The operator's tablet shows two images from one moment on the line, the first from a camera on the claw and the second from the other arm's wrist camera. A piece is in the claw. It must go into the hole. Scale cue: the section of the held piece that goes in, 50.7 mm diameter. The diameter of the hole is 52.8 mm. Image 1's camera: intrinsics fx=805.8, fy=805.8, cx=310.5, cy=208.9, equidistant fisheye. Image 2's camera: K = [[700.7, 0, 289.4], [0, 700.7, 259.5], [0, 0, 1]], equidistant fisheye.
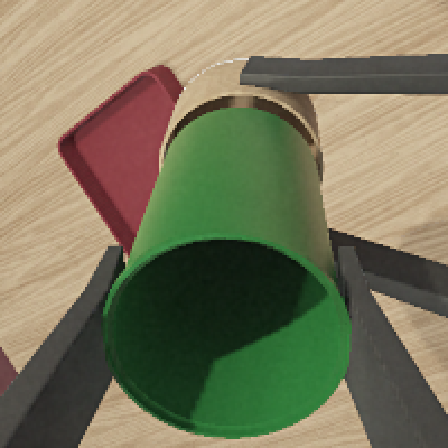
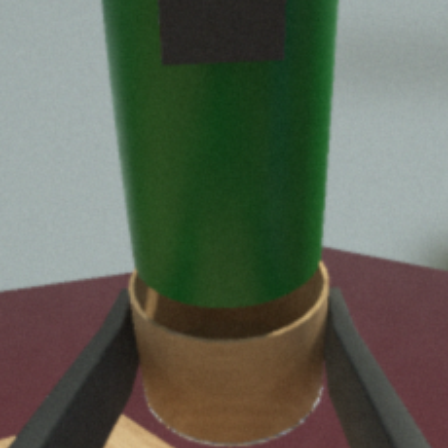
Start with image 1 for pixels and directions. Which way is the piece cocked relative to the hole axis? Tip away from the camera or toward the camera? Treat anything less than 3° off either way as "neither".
neither
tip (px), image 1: (239, 181)
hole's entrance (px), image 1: (240, 170)
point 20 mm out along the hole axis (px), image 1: (238, 195)
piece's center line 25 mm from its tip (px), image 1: (236, 216)
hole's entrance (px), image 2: (228, 278)
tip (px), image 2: (227, 250)
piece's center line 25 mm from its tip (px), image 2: (224, 166)
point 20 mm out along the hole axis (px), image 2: (226, 215)
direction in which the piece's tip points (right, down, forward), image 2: [-0.02, 0.83, 0.55]
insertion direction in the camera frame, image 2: [-0.02, 0.83, 0.55]
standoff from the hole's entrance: 9 mm
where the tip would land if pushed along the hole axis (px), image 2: (228, 278)
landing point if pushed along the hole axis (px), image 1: (240, 170)
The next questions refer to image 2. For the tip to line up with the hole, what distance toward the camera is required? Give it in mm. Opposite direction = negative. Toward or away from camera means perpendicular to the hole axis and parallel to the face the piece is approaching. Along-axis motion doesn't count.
0
